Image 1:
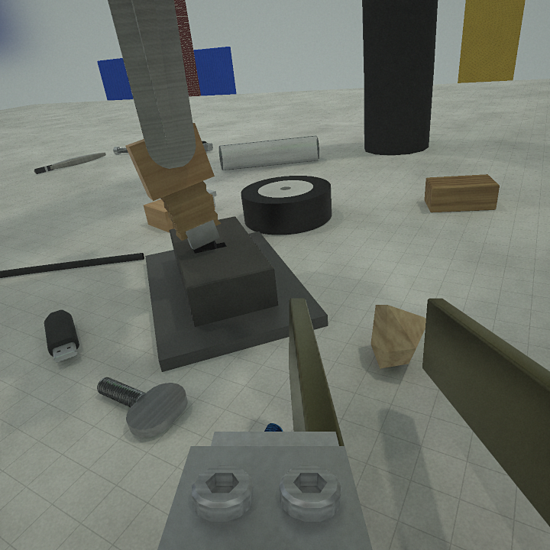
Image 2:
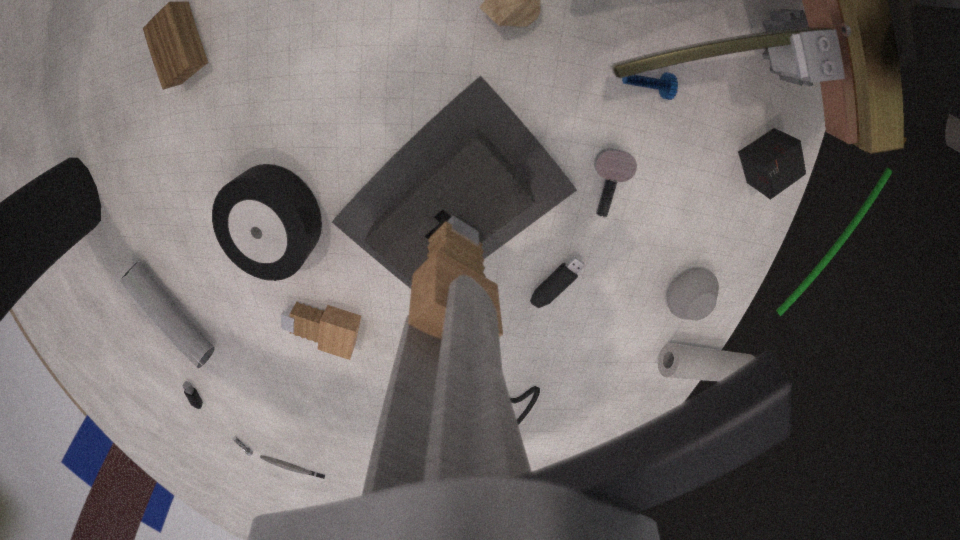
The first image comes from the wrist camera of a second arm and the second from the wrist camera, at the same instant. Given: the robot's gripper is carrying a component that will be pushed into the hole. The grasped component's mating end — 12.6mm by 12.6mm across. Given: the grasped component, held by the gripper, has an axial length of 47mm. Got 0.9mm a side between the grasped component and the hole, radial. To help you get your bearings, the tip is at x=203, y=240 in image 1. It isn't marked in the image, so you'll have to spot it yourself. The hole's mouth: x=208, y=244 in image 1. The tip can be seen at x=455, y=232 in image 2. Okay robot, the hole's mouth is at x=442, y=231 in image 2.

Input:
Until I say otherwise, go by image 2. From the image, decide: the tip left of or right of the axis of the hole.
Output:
Right
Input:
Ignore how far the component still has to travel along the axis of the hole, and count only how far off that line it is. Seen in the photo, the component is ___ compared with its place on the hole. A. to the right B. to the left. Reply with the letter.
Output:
A
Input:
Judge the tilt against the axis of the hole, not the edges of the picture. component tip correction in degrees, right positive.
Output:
5
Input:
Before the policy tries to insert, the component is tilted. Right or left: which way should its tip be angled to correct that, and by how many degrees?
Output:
Right, 5 degrees
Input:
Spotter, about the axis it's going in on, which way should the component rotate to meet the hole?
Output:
Clockwise
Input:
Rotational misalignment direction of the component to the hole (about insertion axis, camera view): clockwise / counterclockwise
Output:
counterclockwise
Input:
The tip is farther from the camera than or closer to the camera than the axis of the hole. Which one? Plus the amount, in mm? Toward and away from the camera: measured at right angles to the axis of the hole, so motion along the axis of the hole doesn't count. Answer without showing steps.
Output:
2.8 mm closer
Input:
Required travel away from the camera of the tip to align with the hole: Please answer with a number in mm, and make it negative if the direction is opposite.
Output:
2.8
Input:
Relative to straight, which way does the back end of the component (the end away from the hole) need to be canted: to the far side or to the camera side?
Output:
Camera side
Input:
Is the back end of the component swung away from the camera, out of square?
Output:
Yes
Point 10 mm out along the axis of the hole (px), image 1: x=204, y=223
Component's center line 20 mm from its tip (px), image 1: x=185, y=198
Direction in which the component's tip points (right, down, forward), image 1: [0.29, 0.86, 0.43]
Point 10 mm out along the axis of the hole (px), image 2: x=440, y=243
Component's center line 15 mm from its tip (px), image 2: x=455, y=258
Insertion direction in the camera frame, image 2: [0.00, -0.56, 0.83]
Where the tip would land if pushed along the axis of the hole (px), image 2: x=456, y=227
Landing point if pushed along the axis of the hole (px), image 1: x=204, y=249
